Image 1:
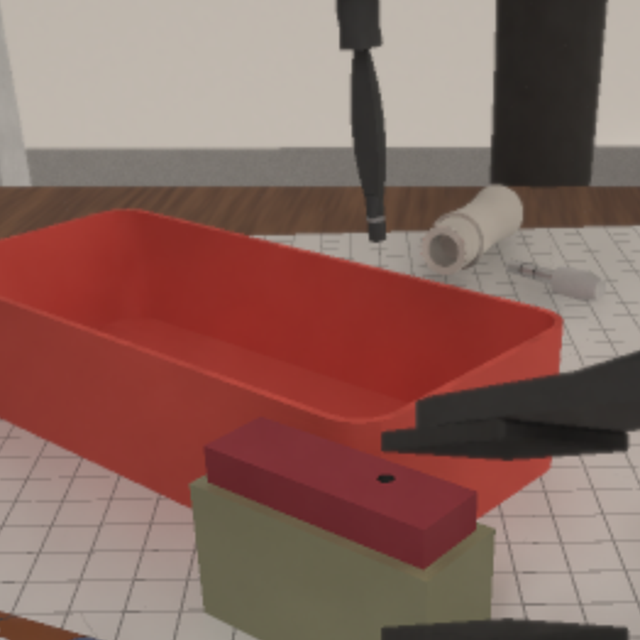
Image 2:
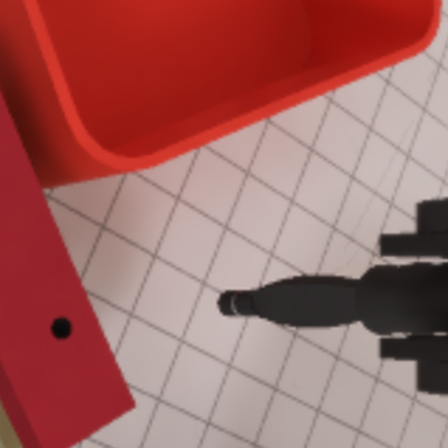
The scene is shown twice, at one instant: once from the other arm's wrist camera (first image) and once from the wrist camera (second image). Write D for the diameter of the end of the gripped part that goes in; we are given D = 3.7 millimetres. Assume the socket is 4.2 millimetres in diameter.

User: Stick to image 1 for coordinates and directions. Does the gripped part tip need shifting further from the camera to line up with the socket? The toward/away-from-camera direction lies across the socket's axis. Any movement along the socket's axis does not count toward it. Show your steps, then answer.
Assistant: Image 1: tip at x=377, y=239, socket at x=385, y=478
Image 2: tip at x=228, y=303, socket at x=61, y=328
Let g be the gap along the axis, d the offset away from image 1's camera, and s the offset to the right in image 1
s ≈ -1.4 mm
In image 1 it looks 49.0 mm out along the axis: 0.88 g + 0.48 d = 49.0
In image 2 it looks -4.6 mm across the axis (down is positive): -0.92 d + 0.39 s = -4.6
Solving: g = 53.3 mm, d = 4.4 mm
Final answer: no
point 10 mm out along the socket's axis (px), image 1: x=385, y=439
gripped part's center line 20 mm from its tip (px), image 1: x=369, y=138
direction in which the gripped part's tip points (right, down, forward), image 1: [0.10, 0.83, 0.54]
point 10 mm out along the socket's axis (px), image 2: x=86, y=329
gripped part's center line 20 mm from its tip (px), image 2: x=305, y=301
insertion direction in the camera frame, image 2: [-0.63, 0.00, 0.78]
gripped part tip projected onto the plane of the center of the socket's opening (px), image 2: x=64, y=303
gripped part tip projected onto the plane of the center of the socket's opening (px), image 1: x=379, y=469
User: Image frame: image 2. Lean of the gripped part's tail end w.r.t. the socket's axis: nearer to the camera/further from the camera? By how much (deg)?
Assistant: 5° nearer
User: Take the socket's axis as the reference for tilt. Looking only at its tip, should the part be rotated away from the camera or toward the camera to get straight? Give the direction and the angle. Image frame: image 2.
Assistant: Toward the camera, 5°
